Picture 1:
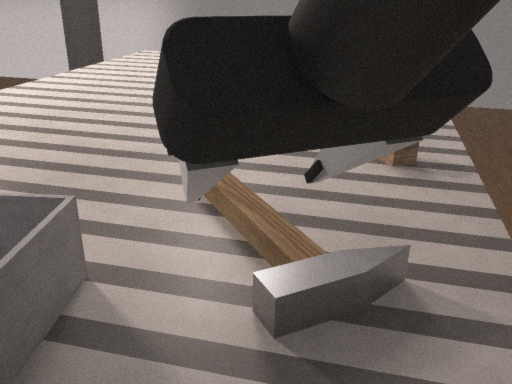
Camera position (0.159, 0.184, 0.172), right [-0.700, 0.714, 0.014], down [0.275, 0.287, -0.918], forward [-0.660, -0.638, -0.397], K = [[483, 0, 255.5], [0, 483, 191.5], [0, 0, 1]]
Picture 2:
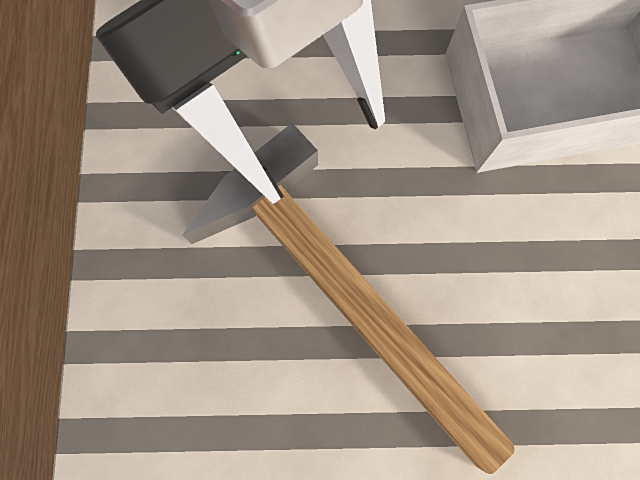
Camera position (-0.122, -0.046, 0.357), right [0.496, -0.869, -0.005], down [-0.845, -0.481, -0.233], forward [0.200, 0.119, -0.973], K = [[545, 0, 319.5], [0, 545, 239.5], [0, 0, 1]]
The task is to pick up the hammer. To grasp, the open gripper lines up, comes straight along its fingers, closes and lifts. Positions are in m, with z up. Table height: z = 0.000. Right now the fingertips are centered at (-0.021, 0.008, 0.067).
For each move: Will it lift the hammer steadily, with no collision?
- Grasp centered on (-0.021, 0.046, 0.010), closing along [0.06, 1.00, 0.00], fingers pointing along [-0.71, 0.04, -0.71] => Yes.
